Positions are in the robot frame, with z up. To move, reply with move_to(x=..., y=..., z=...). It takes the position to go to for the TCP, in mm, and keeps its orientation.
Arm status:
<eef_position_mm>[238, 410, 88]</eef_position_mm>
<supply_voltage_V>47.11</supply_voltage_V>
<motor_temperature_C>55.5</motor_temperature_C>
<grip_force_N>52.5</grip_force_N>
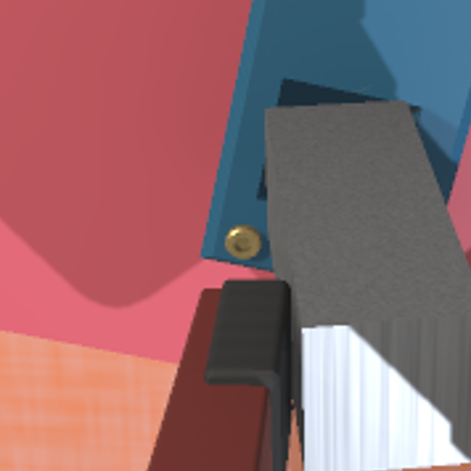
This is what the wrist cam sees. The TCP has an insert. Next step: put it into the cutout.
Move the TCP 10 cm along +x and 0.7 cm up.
move_to(x=338, y=410, z=95)
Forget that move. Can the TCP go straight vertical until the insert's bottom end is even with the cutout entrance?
move_to(x=238, y=410, z=84)
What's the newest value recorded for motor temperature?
55.5 C
